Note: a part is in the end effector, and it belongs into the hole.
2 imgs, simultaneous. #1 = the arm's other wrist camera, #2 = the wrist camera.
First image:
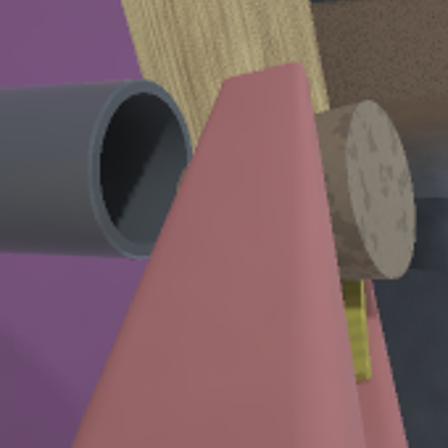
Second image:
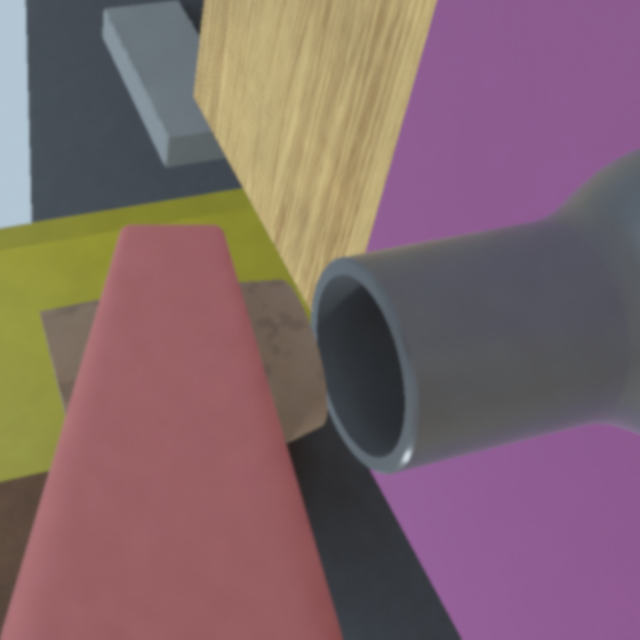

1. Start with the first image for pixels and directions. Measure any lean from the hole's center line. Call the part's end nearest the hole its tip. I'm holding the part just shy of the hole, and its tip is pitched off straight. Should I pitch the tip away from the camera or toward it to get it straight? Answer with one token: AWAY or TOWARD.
TOWARD
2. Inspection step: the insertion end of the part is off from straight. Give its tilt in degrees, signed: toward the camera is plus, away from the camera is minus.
-2°
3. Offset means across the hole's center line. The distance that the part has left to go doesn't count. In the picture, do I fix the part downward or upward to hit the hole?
Fix it upward in the picture.
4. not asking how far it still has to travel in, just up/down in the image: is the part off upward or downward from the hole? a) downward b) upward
a
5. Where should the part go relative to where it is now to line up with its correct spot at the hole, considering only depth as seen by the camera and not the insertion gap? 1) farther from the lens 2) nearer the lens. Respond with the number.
2
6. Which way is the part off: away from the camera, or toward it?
away
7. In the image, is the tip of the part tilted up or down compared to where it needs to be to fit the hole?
down
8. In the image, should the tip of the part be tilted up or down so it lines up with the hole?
up
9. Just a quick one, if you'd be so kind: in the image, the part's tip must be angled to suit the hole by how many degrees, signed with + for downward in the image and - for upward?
-8°
